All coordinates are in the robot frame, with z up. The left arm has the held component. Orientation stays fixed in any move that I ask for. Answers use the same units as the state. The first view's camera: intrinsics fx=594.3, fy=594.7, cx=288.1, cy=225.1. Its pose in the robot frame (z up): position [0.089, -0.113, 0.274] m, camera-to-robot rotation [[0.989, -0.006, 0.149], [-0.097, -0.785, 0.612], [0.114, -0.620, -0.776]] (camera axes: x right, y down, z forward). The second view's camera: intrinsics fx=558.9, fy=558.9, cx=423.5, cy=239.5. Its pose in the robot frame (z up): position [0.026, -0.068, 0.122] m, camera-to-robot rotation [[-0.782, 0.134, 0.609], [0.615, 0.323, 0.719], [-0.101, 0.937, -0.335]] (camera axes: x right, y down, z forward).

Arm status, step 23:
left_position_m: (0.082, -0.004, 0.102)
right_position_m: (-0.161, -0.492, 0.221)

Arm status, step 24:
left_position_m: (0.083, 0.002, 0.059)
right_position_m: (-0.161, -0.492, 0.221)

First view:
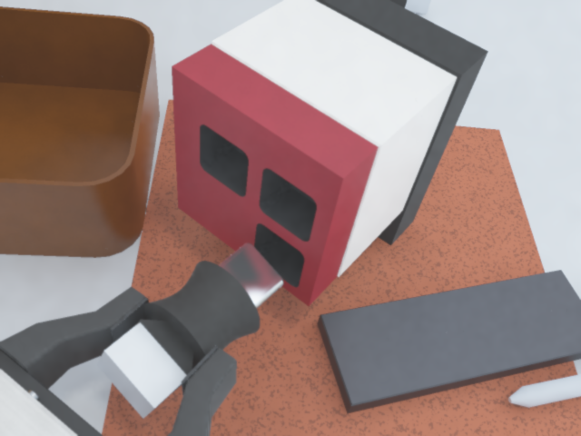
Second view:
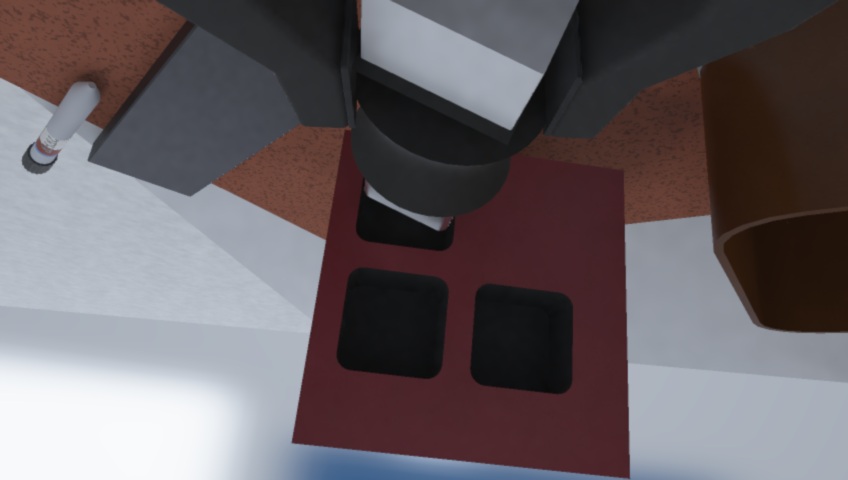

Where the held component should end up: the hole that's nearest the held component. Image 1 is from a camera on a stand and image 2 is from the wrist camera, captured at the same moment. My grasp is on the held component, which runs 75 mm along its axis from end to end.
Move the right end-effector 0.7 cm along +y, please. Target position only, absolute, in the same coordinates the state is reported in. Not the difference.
(-0.161, -0.485, 0.221)
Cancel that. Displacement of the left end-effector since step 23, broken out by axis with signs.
(0.001, 0.006, -0.043)
